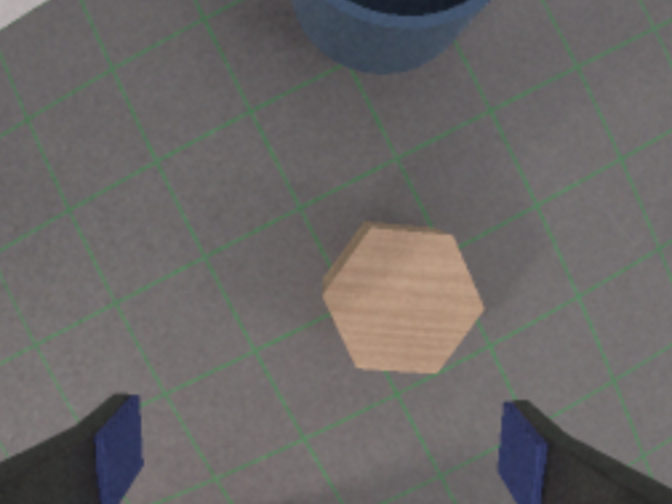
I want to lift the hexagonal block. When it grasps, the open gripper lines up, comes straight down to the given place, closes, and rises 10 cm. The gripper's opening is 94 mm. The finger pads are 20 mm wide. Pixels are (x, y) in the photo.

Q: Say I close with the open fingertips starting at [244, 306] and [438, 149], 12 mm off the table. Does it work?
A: No
